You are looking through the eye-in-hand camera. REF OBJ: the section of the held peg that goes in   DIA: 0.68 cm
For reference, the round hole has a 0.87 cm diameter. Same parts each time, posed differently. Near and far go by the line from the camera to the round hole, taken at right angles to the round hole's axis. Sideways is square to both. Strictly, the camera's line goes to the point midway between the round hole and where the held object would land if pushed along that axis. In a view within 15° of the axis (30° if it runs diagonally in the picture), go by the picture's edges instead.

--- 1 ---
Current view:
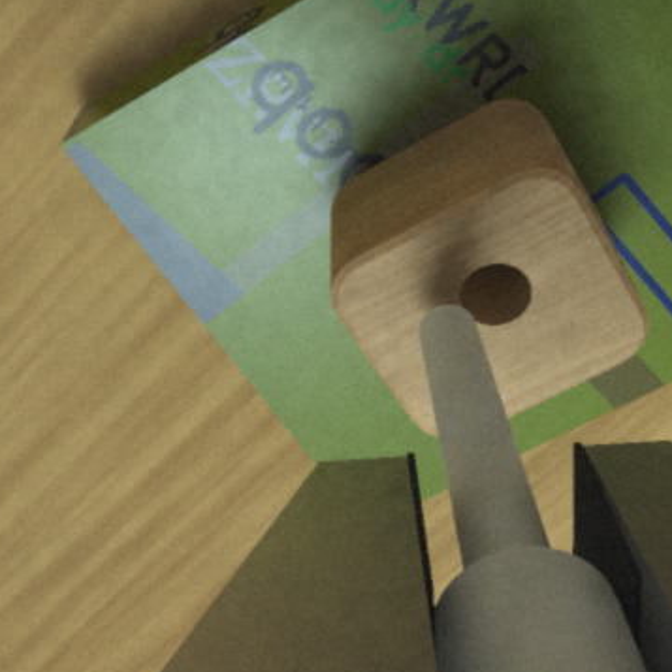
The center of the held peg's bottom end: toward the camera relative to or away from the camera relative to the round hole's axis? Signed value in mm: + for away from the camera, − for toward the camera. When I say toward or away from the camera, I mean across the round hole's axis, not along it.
+0.4

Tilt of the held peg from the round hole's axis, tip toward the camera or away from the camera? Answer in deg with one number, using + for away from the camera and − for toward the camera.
+11

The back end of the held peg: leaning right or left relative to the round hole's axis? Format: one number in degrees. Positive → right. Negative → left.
+2
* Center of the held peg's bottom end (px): (448, 331)
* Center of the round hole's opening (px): (496, 295)
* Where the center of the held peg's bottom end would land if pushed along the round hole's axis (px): (444, 309)
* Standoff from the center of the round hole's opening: 5.0 mm

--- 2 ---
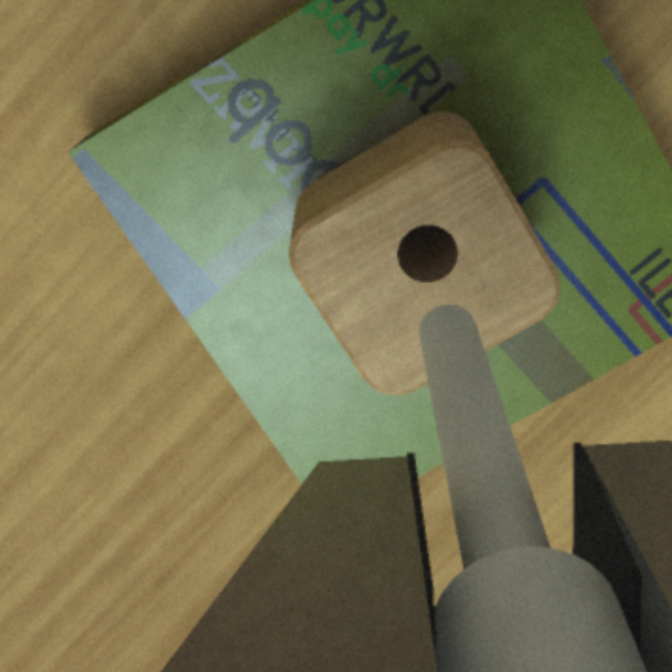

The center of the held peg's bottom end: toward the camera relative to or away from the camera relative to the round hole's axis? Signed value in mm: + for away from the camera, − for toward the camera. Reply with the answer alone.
0.0

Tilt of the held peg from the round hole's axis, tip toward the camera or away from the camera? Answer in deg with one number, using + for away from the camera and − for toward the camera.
0

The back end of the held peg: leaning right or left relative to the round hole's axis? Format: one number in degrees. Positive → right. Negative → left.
0
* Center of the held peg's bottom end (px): (448, 331)
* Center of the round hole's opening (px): (427, 253)
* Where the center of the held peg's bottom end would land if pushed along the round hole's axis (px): (427, 253)
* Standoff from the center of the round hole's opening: 29.4 mm

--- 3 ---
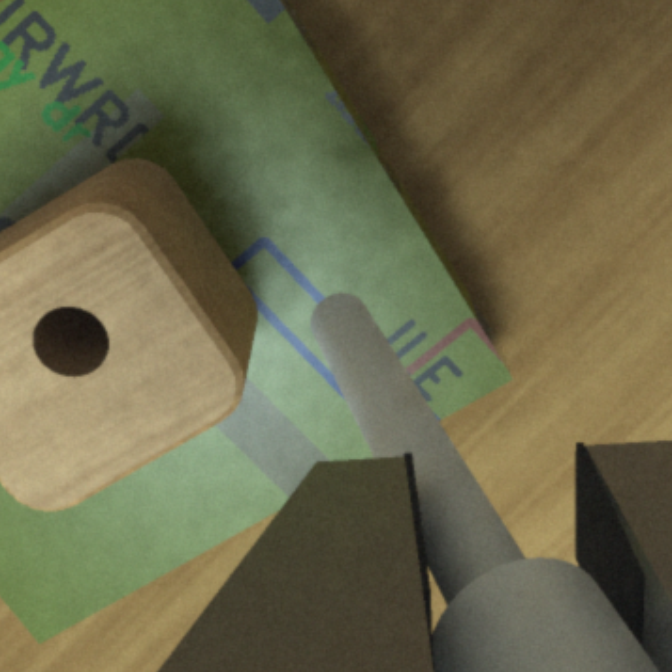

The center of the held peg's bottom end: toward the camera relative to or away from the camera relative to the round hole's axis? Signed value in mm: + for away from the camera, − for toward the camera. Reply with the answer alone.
-12.4

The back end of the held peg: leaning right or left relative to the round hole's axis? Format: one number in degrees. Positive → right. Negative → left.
+14
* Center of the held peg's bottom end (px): (339, 320)
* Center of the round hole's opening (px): (70, 342)
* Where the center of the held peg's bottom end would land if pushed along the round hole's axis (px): (339, 317)
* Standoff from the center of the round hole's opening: 0.9 mm

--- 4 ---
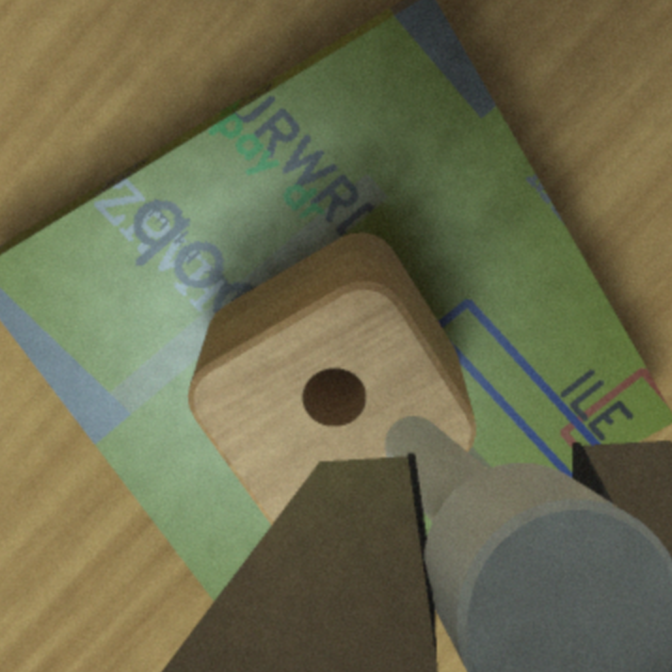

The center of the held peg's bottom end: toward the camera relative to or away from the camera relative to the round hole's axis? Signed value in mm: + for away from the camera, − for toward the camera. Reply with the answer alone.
-2.5

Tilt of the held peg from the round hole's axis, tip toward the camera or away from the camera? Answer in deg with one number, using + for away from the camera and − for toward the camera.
+19

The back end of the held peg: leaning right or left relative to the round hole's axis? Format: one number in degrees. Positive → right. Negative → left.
+5
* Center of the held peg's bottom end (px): (413, 444)
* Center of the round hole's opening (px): (334, 397)
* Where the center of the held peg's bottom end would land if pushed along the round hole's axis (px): (403, 375)
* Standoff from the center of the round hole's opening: 19.6 mm

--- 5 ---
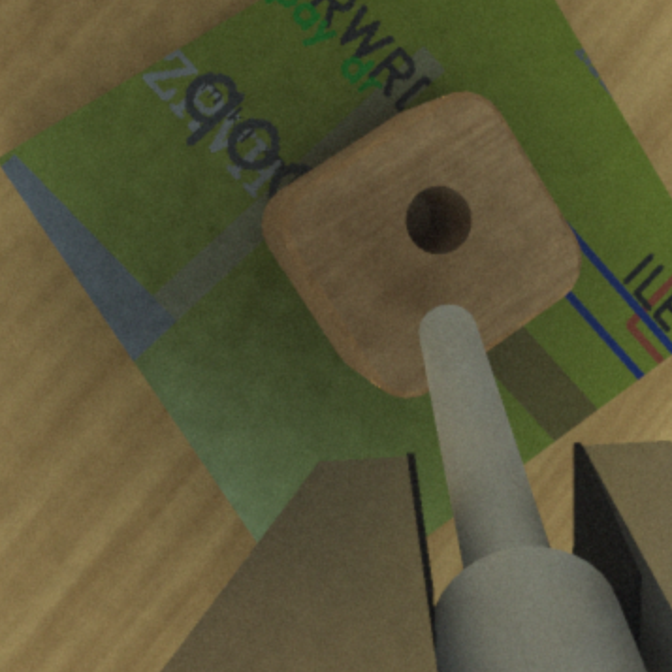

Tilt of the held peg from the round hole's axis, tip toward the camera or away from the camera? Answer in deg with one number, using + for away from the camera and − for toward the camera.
+7

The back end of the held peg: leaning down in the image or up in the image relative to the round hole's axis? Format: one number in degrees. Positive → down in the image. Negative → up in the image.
+17
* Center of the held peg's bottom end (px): (448, 331)
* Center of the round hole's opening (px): (439, 220)
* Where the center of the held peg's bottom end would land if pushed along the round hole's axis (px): (423, 322)
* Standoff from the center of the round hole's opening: 10.8 mm

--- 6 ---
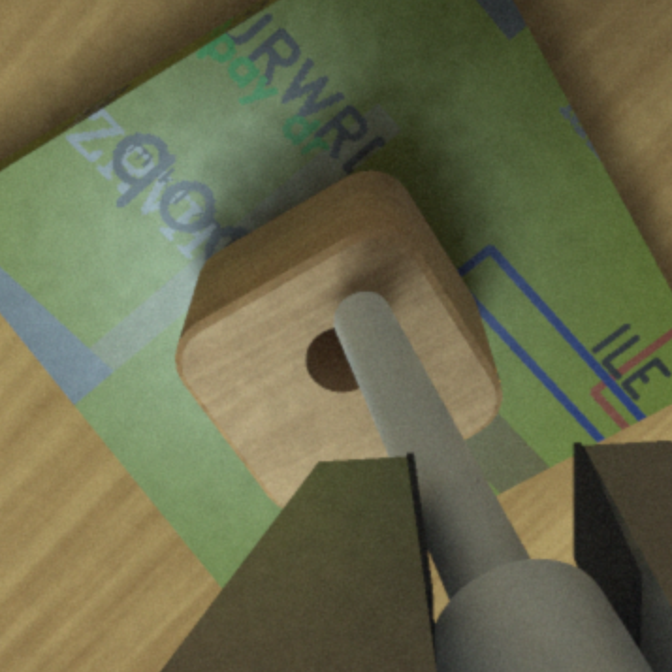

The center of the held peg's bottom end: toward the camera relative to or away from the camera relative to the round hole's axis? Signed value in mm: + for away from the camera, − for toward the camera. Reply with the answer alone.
-6.4

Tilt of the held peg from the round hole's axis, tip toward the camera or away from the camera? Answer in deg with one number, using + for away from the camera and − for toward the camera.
0

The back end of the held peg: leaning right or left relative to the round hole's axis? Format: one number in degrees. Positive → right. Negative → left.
+10
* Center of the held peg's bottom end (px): (362, 318)
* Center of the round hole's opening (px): (342, 360)
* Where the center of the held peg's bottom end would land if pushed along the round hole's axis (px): (362, 310)
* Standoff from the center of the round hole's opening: 2.2 mm

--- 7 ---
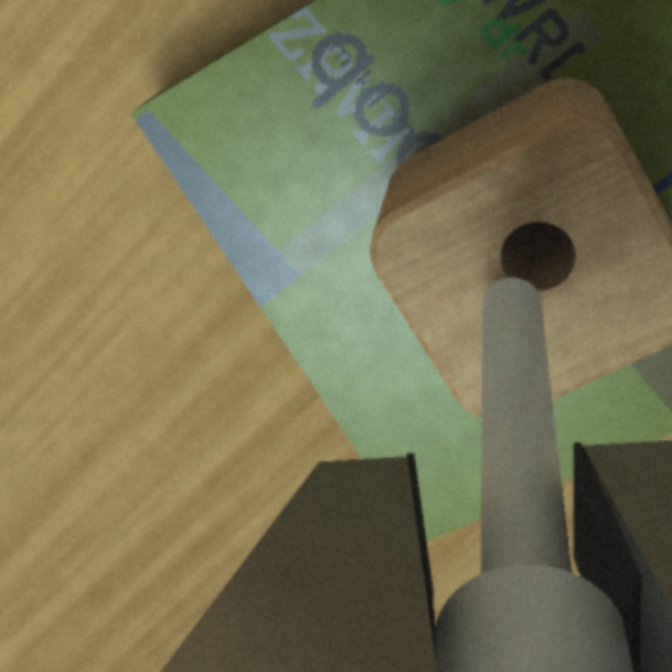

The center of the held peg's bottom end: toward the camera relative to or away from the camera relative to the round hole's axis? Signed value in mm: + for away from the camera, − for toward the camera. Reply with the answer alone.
+4.4

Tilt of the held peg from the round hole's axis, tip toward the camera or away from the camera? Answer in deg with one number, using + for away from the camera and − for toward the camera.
-1

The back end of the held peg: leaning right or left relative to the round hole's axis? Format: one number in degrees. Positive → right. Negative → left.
0
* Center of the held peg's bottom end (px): (511, 304)
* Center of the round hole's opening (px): (537, 256)
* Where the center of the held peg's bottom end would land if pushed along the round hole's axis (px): (511, 293)
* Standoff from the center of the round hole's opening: 3.3 mm

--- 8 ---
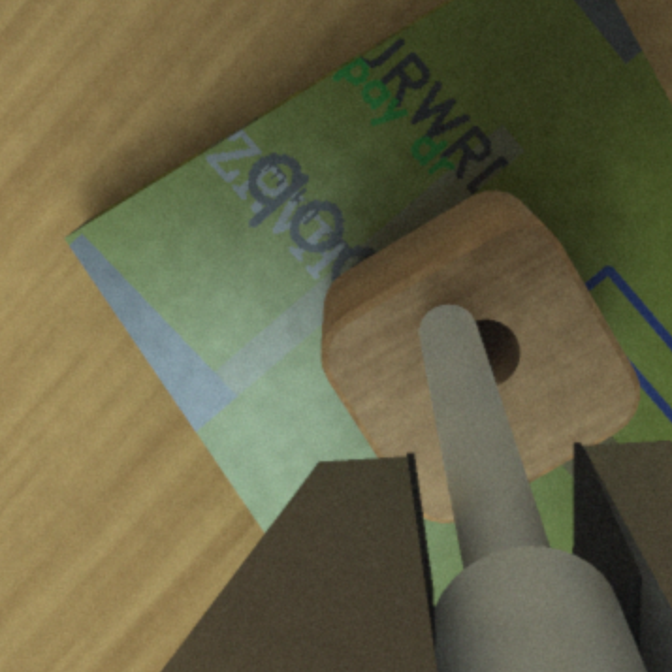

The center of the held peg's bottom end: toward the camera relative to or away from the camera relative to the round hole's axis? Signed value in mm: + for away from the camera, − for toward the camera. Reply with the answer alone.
-5.6

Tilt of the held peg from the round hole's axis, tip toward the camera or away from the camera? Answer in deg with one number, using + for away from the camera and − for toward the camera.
-5

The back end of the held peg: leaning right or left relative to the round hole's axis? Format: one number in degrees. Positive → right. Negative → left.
-2
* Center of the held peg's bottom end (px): (448, 331)
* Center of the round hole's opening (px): (484, 353)
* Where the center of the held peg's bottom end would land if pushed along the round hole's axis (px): (444, 322)
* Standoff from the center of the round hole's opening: 4.1 mm
